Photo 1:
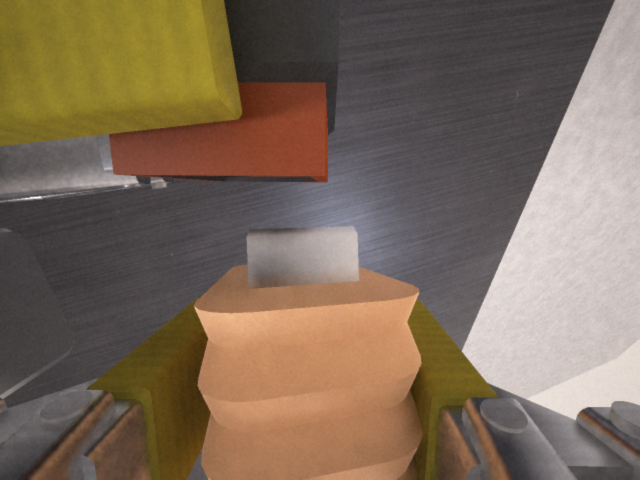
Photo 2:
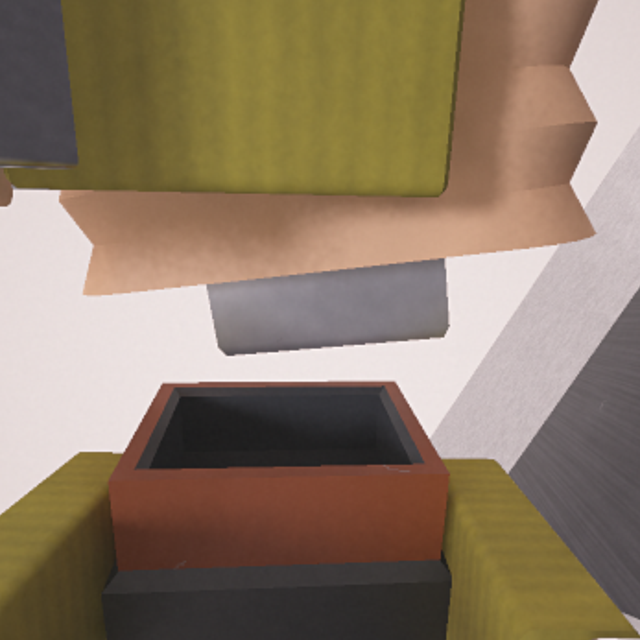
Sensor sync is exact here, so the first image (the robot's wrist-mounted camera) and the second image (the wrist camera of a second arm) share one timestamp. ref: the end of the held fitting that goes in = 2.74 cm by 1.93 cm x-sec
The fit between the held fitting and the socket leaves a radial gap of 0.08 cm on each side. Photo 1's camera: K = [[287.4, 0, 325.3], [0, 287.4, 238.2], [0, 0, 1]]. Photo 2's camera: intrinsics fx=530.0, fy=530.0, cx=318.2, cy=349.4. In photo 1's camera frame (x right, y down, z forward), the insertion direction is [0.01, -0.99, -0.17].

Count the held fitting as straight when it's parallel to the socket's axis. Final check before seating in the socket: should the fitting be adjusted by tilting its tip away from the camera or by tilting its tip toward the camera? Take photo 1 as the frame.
It should be adjusted by tilting its tip 9° toward the camera.

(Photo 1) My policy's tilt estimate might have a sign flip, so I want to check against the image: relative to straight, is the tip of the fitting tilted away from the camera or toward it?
The tip is tilted away from the camera.

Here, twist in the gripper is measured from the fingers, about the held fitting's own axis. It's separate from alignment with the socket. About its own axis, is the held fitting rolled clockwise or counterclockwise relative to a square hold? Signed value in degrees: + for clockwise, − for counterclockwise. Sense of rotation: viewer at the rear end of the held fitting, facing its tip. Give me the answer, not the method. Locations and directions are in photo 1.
13

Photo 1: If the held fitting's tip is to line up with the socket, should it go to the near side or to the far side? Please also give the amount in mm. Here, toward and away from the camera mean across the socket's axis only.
near side, 6.5 mm

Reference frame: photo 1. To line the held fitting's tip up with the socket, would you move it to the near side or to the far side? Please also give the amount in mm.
near side, 6.5 mm

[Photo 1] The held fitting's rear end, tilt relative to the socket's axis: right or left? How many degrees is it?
right, 1°

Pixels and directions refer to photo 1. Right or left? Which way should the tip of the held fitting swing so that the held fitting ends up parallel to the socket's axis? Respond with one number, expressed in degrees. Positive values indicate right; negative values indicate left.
1

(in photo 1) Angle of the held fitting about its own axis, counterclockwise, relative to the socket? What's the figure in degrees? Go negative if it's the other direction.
-13

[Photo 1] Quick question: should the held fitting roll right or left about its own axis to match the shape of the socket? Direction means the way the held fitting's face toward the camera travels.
left

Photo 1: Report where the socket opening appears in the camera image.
(254, 179)

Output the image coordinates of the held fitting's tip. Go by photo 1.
(295, 229)

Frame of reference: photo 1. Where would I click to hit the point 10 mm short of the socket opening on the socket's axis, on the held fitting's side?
(256, 232)

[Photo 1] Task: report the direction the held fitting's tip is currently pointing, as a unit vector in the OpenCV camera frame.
[-0.03, -1.00, -0.02]

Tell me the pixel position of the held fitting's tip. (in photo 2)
(339, 327)

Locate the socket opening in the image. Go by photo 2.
(281, 420)

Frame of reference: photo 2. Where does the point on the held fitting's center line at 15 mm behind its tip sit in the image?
(325, 213)

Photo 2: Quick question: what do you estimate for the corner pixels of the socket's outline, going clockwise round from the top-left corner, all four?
(179, 390), (379, 388), (414, 459), (146, 464)

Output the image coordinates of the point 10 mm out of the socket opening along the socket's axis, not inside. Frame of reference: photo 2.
(281, 345)

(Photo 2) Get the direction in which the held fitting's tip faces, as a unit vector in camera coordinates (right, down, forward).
[0.13, 0.95, 0.27]

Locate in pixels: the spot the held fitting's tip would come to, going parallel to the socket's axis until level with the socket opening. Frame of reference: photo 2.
(337, 398)

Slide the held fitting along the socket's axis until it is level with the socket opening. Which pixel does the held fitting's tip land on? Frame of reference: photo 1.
(295, 181)

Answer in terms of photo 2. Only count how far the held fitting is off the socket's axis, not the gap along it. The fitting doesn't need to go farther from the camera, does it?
No, it doesn't.

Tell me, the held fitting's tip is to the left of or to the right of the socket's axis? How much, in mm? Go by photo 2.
right, 7.3 mm

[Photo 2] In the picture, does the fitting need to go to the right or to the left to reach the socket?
It needs to go to the left.
